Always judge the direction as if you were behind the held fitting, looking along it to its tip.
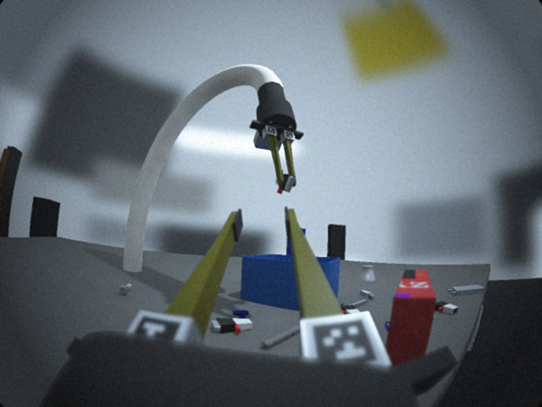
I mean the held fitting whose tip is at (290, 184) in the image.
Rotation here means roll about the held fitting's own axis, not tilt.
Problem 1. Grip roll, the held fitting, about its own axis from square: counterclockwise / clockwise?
Counterclockwise
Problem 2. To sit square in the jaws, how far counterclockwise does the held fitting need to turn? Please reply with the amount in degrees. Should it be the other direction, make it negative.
-10
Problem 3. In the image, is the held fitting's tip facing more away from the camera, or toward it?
Toward
